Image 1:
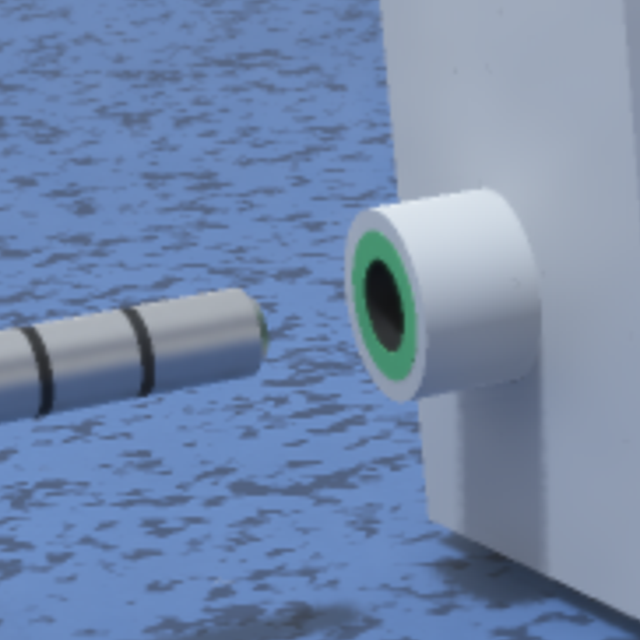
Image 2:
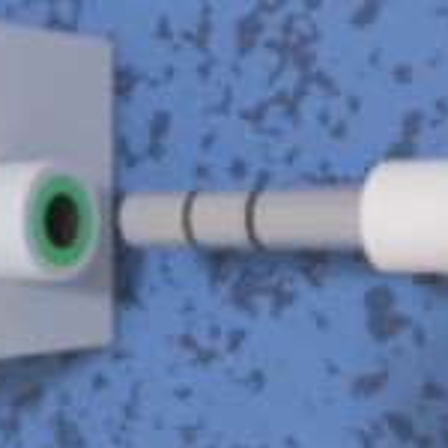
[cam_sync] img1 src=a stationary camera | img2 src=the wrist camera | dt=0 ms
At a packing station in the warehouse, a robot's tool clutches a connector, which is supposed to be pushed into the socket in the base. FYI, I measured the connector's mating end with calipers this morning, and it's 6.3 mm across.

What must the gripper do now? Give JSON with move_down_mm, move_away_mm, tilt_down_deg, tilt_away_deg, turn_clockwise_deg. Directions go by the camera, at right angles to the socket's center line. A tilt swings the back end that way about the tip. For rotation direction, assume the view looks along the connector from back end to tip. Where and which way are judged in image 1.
{"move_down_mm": 0.0, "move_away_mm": 0.2, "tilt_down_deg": 0, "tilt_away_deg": 0, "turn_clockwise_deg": 0}
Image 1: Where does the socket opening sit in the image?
(384, 305)
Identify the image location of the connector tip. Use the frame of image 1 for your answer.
(256, 329)
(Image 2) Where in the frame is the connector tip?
(131, 219)
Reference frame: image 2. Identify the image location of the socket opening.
(62, 220)
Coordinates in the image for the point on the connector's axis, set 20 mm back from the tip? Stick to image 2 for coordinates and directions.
(292, 217)
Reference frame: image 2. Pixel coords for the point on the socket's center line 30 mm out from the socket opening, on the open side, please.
(291, 220)
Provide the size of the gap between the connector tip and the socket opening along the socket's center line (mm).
10
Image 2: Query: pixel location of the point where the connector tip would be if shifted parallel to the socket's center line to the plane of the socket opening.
(61, 219)
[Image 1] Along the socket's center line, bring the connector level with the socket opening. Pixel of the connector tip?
(385, 305)
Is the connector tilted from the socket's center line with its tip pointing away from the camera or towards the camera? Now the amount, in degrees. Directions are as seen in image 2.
0.0°
